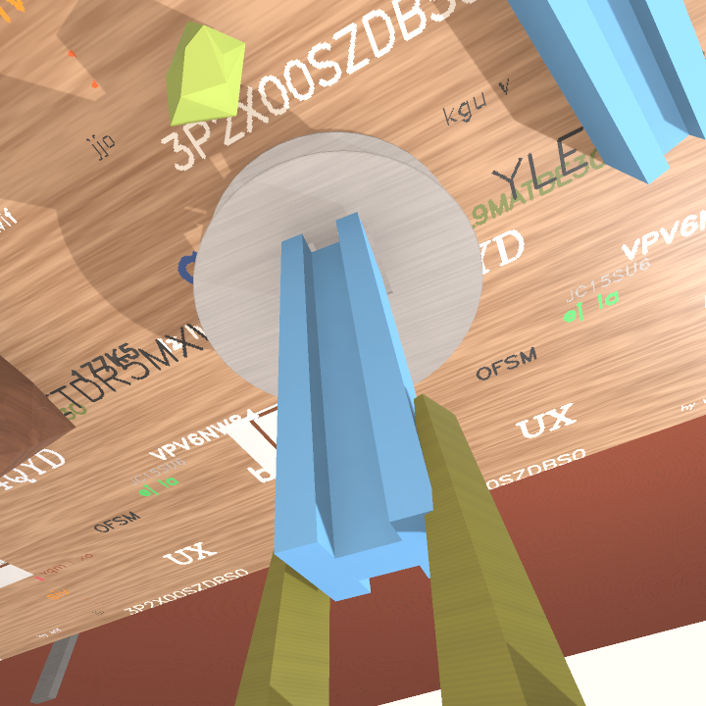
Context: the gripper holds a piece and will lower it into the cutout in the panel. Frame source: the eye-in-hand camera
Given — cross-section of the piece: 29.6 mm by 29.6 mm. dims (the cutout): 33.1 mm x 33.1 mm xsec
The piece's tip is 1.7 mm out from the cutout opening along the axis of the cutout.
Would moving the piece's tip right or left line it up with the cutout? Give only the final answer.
right
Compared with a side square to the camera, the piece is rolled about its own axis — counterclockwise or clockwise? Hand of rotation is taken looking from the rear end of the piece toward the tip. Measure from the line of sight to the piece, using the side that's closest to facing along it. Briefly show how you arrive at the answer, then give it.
Across its tip, its midline runs from (298, 273) to (370, 246)
Square to the camera, that would run from (295, 265) to (372, 254)
So it's rolled about 14° counterclockwise
Answer: counterclockwise
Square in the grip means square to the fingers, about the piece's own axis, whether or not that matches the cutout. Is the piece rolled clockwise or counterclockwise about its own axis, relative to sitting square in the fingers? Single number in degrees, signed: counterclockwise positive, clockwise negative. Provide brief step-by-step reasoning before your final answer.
Across its tip, its midline runs from (298, 273) to (370, 246)
Square in the fingers, that would run from (309, 285) to (360, 232)
So it's rolled about 28° clockwise
Answer: -28
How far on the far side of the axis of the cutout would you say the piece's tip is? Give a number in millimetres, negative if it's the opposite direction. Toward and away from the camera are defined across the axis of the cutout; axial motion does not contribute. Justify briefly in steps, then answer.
Tip at (333, 260), cutout at (341, 274)
Gap along the axis ≈ 1.7 mm
Pushed straight in, it lands at (333, 258)
Its miss has a component of 17.0 px to the near side
Scale that way ≈ 2.33 px/mm
Offset = 17.0 / 2.33 = 7.3 mm
Answer: -7.3
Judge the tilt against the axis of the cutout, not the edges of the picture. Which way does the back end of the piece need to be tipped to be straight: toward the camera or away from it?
The back end needs to be tipped toward the camera.
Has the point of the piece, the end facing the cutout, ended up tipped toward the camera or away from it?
Toward the camera
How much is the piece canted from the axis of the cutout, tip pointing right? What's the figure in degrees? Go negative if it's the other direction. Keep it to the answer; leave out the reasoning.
0
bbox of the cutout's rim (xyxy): [288, 225, 390, 317]
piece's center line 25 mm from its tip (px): (339, 298)
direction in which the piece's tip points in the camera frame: [-0.11, -0.67, 0.73]
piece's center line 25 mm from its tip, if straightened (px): (338, 292)
